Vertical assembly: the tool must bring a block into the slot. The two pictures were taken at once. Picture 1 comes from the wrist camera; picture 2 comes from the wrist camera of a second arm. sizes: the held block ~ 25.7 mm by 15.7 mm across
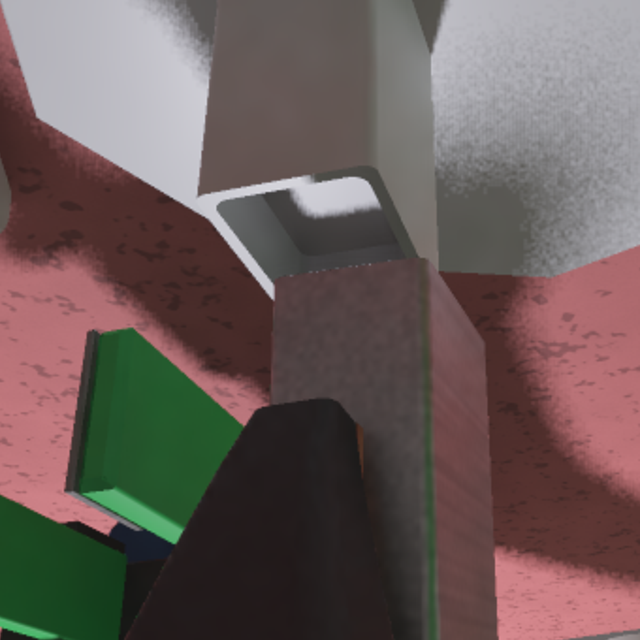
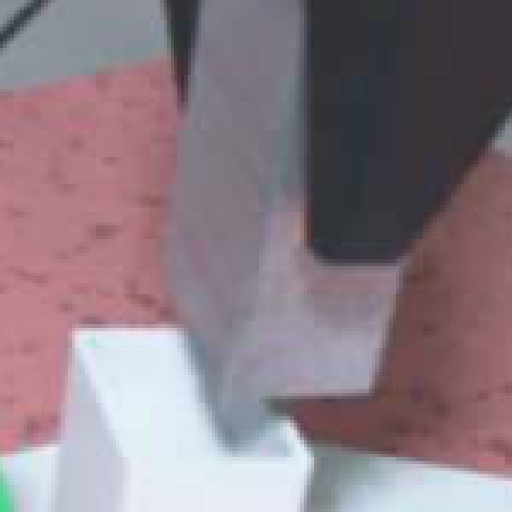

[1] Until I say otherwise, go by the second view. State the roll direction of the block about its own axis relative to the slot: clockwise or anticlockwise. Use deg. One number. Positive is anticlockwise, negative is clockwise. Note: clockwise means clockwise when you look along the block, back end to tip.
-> 2
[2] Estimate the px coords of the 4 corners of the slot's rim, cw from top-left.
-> [85, 336], [227, 334], [298, 459], [138, 460]
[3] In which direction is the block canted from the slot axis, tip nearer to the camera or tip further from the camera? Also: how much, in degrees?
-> Further, 7°
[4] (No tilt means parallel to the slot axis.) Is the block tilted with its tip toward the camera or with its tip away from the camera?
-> It's tilted 7° with its tip away from the camera.
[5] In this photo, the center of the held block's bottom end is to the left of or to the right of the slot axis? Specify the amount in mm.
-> Right, 6 mm
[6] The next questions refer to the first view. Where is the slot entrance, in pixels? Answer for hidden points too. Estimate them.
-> [329, 257]
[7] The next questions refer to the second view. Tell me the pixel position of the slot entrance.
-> [185, 394]
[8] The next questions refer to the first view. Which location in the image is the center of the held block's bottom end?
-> [388, 314]
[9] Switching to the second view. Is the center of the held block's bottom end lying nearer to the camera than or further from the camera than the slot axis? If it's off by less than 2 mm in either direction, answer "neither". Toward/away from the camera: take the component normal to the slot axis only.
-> Further
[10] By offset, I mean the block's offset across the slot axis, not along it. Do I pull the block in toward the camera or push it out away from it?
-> Pull it in toward the camera, 3 mm.
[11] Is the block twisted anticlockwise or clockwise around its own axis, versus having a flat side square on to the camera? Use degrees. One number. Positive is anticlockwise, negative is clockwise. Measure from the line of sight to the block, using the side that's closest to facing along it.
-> 24
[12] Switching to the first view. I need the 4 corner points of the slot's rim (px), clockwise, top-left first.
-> [210, 202], [364, 174], [428, 303], [301, 321]
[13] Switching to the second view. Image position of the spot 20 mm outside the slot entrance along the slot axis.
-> [214, 227]
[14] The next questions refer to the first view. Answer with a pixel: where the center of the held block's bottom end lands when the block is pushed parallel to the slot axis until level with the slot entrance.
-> [387, 246]
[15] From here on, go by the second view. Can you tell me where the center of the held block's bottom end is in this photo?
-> [261, 323]
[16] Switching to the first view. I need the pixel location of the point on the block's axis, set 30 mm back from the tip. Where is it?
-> [391, 609]
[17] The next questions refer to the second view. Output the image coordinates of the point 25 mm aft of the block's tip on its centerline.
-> [304, 115]
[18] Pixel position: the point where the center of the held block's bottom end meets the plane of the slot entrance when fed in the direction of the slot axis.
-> [248, 392]
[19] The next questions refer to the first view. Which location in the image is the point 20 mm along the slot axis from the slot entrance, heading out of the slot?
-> [324, 423]
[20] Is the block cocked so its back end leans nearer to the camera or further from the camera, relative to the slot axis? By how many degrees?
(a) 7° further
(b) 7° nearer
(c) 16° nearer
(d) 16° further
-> a
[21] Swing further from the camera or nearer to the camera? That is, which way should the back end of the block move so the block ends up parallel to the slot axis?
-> Nearer
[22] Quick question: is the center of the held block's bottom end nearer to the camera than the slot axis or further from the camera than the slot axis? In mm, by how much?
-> Nearer, 2 mm
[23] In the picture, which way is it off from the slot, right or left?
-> right
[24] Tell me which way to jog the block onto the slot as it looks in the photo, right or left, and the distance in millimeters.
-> Left, 6 millimeters
